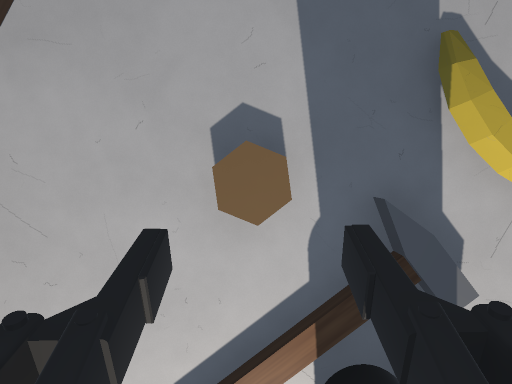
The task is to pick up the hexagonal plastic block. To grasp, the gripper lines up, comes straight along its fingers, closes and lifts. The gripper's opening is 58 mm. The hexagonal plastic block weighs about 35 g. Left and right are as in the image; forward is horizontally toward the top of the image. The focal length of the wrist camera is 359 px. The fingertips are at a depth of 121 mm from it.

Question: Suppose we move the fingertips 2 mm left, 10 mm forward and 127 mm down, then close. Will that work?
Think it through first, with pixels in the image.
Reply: Open fingertips: (210, 195) and (295, 193)
Their height above the table: 10 mm
Way in: clear.
The fingers overlap it by 11 mm from their tips.
Width at the pads: 50 mm
Once gripped, the pads press on it head-on.
Weight: about 35 g
Center of mass: (252, 183)
The pads can hold that.
Answer: Yes.
